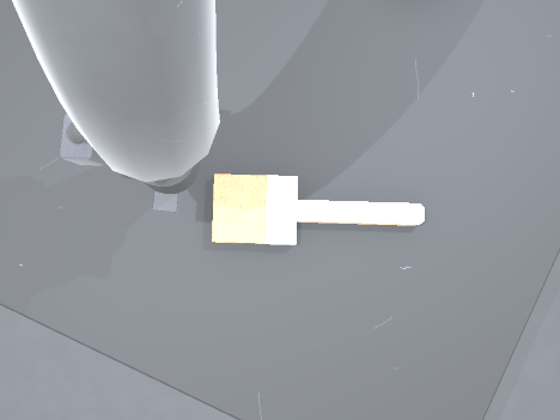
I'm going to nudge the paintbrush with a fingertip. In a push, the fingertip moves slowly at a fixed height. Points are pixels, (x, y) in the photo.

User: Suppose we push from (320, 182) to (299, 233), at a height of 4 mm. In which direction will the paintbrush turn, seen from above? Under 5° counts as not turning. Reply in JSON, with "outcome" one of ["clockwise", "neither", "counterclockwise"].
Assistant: {"outcome": "clockwise"}

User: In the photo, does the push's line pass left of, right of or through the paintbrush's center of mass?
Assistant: Right of it

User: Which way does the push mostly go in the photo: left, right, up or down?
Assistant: down
